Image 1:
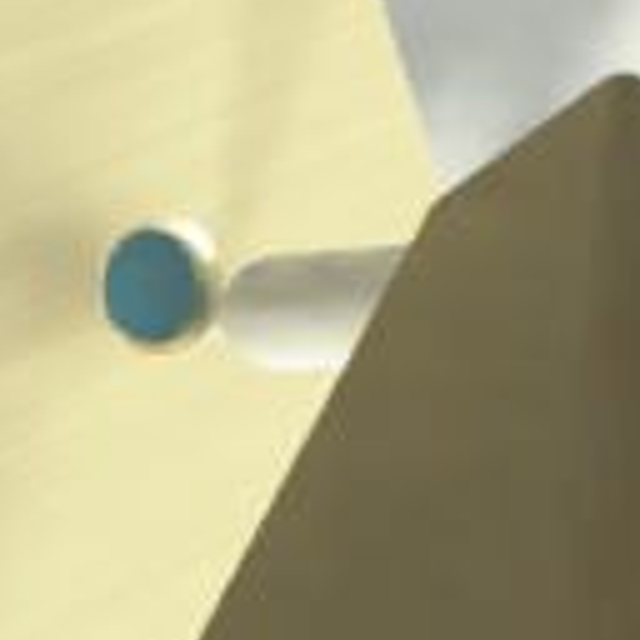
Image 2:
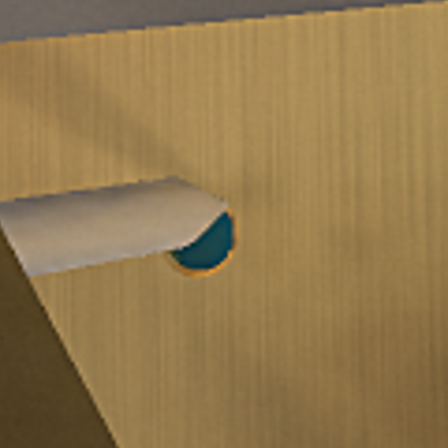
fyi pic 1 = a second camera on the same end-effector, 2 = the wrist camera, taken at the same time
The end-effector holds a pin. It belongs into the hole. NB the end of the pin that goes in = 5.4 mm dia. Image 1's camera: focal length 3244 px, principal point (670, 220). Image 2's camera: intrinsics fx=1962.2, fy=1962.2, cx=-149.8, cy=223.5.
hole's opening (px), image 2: (196, 234)
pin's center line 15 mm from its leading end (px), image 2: (127, 220)
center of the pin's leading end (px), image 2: (224, 204)
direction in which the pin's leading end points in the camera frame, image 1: [-0.47, 0.04, 0.88]
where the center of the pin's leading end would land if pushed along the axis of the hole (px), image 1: (216, 314)
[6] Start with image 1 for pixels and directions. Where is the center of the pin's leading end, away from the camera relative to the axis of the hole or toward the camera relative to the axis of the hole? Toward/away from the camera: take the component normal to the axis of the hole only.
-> away
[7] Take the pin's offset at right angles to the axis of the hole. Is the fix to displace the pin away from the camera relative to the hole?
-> No
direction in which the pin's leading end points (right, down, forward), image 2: [0.62, -0.09, 0.78]
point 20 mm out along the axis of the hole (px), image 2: (86, 227)
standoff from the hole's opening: 0 mm
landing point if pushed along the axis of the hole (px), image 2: (225, 204)
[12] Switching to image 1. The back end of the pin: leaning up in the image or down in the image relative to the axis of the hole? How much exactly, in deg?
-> 3° up
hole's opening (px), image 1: (160, 286)
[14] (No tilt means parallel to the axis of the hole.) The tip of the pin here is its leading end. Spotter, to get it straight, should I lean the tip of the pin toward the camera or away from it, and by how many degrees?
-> Toward the camera, 8°
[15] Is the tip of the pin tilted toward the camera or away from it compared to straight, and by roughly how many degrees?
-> Away from the camera, 8°
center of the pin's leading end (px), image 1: (218, 314)
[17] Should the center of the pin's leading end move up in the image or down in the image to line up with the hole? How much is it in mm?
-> 1 mm up
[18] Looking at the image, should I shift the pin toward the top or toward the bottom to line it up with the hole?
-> Shift it toward the top of the image.
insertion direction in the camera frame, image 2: [0.54, 0.03, 0.84]
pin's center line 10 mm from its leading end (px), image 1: (293, 310)
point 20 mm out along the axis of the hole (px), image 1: (373, 300)
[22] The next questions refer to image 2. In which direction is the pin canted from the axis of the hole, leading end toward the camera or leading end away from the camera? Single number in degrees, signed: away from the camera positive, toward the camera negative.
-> -5
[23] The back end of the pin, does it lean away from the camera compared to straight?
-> Yes
